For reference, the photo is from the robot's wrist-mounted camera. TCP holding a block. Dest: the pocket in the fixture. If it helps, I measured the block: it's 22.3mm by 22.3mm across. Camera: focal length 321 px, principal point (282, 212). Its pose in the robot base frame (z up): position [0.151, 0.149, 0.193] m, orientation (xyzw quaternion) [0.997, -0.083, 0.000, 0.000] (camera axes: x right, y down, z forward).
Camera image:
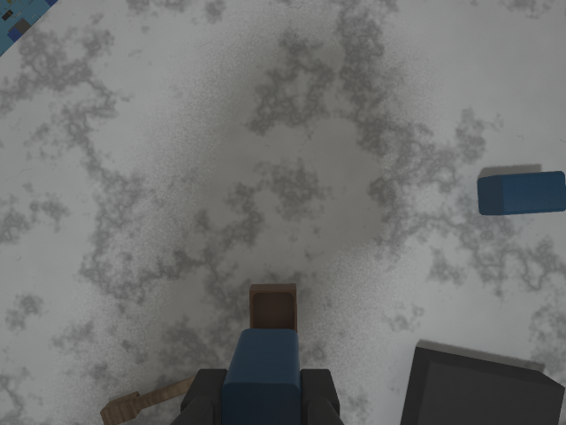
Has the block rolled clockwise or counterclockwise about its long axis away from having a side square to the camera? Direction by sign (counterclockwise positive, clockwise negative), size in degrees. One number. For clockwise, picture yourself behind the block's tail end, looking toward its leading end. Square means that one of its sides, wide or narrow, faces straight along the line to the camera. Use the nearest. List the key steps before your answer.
Across its leading end, its midline runs from (240, 356) to (298, 357)
Square to the camera, that would run from (240, 352) to (298, 360)
So it's rolled about 7° counterclockwise
Answer: 7

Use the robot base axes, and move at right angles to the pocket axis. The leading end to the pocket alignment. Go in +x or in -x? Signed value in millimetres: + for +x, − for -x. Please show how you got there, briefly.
Move right ≈ 0.0 mm, along [0.97, -0.26, 0.00]
Move away from the camera ≈ 1.1 mm, along [-0.26, -0.97, 0.00]
x: 0.0 × 0.97 + 1.1 × -0.26 = -0.3 mm
Answer: -0.3

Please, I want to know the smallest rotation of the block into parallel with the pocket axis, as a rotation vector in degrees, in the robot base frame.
[-4, 2, 0]

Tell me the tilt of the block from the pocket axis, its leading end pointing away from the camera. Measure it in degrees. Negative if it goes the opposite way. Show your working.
Leading end at (269, 356)
30 mm back along its center line: (262, 411)
If it were straight, that would be at (264, 403)
The difference has a component of 7.9 px away from the camera
At about 3.46 px/mm, that's 7.9 / 3.46 = 2.3 mm
Its tail end leans asin(2.3 / 30) = 4° that way, so its leading end points towards the camera
Answer: -4

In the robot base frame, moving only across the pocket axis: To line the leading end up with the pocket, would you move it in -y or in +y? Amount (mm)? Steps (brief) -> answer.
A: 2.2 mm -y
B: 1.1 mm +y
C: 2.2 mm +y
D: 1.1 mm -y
Move right ≈ 0.0 mm, along [0.97, -0.26, 0.00]
Move away from the camera ≈ 1.1 mm, along [-0.26, -0.97, 0.00]
y: 0.0 × -0.26 + 1.1 × -0.97 = -1.1 mm
Answer: D

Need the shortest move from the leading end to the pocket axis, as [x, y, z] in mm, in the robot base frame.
[-0.3, -1.0, 0.0]
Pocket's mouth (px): (273, 313)
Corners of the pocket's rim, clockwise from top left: (252, 292), (293, 292), (294, 333), (252, 334)
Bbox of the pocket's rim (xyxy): [252, 292, 294, 334]
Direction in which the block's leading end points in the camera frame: [0.02, -0.07, 1.00]
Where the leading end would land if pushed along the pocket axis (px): (273, 311)
